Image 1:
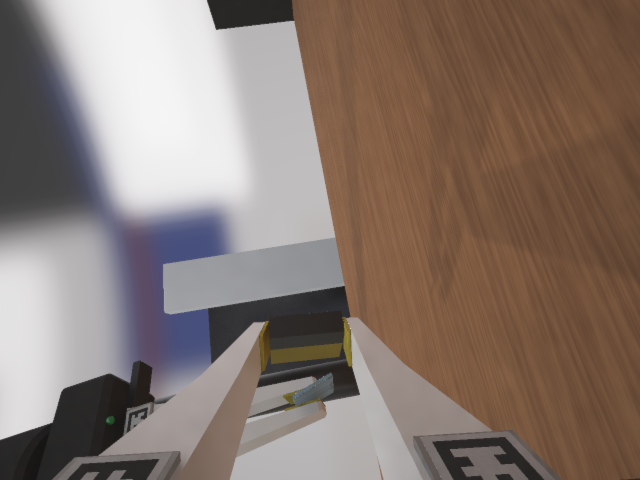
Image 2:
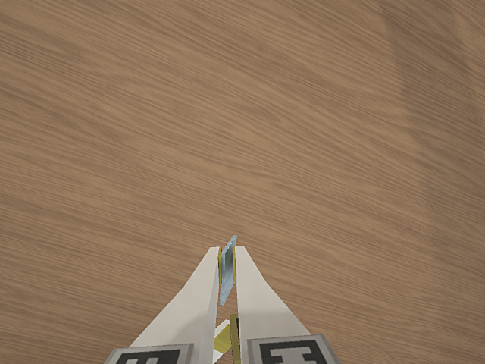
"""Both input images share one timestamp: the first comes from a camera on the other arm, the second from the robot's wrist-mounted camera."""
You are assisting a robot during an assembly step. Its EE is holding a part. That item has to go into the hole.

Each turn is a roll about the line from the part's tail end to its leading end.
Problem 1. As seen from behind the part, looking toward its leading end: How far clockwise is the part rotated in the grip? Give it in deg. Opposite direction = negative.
17
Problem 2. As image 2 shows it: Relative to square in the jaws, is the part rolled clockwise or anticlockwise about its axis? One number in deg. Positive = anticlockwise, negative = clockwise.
-17
